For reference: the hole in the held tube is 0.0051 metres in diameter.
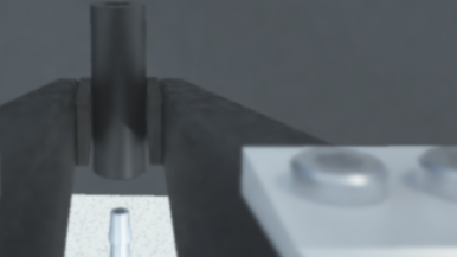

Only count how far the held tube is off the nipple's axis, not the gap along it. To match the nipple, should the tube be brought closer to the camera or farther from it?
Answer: Farther

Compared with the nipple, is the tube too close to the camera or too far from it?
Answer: Too close
